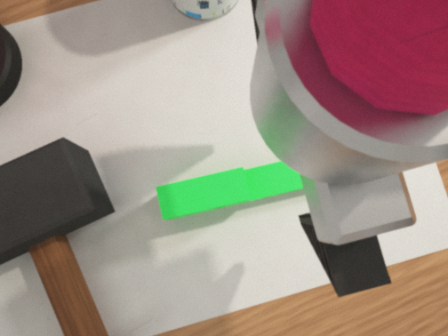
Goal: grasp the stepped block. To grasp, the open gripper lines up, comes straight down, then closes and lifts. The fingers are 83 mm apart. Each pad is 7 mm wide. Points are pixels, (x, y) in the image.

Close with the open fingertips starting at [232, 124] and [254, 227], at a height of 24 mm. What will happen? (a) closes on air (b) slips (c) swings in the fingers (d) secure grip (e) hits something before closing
d
